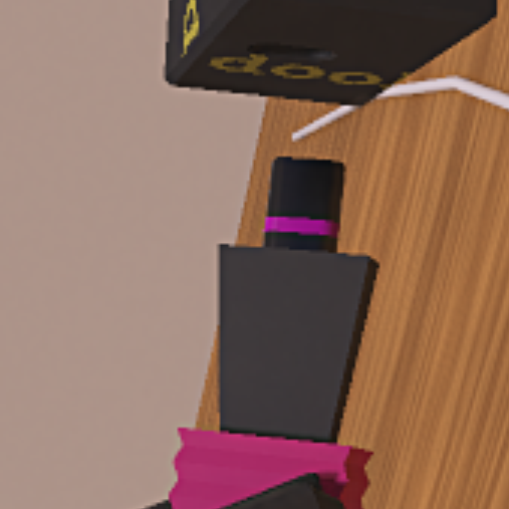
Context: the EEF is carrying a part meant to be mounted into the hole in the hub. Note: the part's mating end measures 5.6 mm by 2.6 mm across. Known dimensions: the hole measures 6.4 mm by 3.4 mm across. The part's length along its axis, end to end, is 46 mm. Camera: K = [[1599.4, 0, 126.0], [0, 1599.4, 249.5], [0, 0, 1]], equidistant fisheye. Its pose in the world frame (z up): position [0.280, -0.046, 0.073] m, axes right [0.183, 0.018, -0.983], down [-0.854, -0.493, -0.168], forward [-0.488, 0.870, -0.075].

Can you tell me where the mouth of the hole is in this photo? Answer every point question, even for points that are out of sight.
(291, 52)

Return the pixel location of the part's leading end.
(309, 161)

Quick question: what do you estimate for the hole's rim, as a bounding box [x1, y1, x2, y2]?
[250, 44, 332, 60]

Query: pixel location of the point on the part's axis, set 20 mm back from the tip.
(278, 431)

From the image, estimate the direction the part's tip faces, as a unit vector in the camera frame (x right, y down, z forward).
[0.12, -0.98, 0.13]

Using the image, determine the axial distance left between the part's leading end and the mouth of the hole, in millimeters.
8.5 mm

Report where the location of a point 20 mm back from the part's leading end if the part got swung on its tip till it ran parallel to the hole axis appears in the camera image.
(293, 433)

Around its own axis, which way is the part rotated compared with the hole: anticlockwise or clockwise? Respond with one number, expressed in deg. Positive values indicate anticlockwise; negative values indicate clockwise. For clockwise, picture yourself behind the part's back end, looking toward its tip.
28

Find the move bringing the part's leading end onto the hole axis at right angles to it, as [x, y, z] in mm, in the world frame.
[-0.9, 1.0, 1.5]

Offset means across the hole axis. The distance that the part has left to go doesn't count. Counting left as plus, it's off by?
-1.8 mm

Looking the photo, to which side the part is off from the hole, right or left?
Right

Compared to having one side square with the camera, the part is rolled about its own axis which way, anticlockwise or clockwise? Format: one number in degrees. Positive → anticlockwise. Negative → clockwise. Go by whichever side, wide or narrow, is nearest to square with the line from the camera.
13

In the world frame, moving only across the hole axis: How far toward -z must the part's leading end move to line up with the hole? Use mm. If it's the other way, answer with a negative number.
-1.5
